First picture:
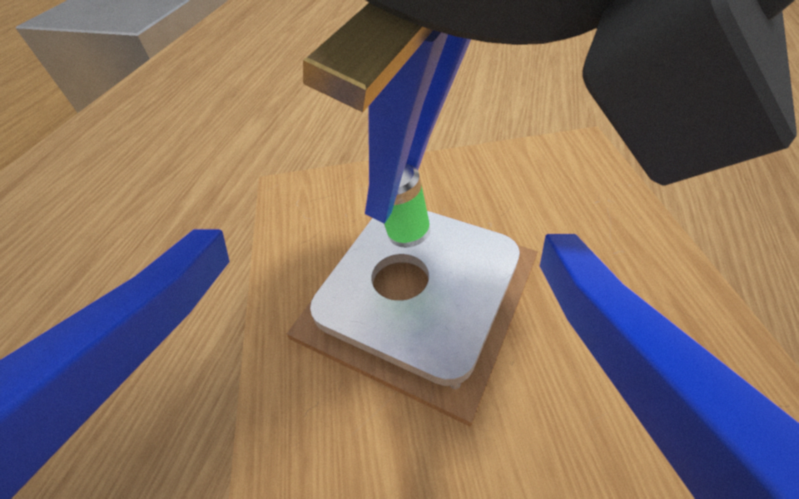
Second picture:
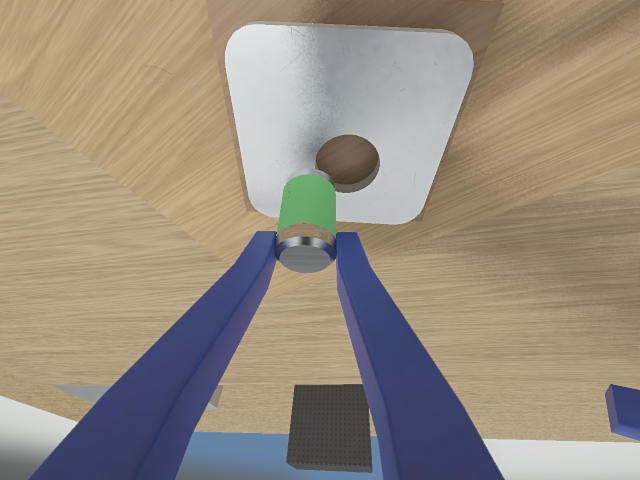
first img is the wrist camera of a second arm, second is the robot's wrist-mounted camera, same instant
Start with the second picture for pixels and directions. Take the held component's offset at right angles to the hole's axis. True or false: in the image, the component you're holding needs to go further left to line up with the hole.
False
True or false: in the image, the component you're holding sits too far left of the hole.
True
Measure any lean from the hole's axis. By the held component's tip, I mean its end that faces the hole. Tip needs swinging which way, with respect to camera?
Away from the camera.
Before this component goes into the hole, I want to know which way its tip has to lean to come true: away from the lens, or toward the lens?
Away from the lens
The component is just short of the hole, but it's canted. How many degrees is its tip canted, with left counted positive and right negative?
+2°
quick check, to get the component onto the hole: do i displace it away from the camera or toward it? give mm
toward the camera, 1.3 mm
